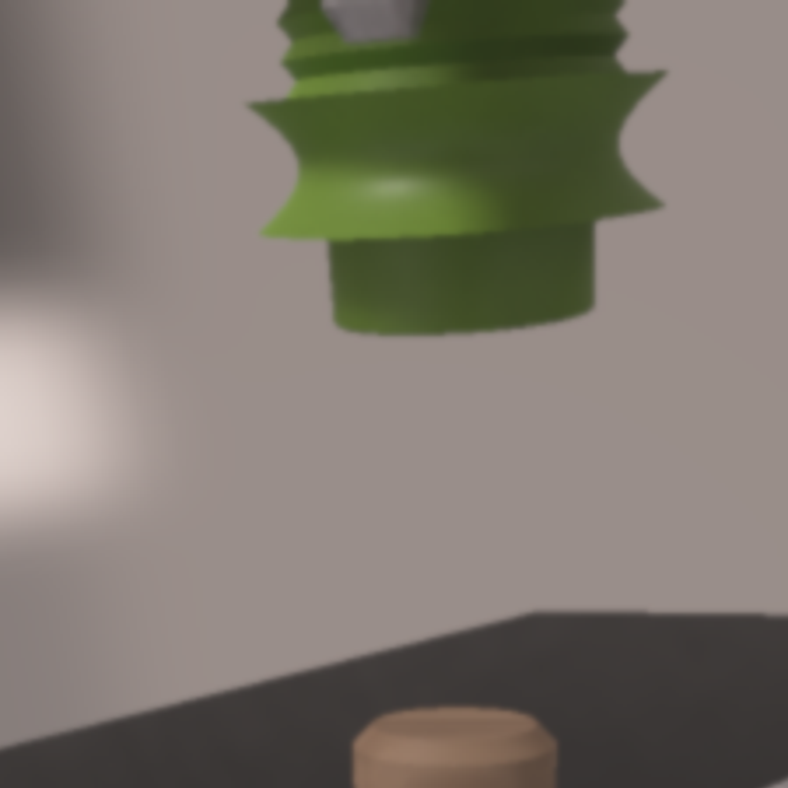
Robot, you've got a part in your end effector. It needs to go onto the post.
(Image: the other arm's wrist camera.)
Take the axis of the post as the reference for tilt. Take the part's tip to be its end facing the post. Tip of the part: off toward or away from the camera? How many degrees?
Away, 13.2°
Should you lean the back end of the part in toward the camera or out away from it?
away
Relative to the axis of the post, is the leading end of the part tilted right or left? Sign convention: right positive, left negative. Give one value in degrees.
2.4
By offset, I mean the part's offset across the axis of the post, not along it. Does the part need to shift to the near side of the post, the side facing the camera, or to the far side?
near
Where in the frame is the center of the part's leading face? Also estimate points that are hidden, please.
[463, 315]
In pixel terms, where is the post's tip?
[454, 723]
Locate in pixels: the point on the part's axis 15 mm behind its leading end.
[456, 136]
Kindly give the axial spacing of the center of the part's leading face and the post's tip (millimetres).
39
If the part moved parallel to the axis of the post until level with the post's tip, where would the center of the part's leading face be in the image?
[463, 714]
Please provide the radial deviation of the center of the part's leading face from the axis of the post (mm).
5
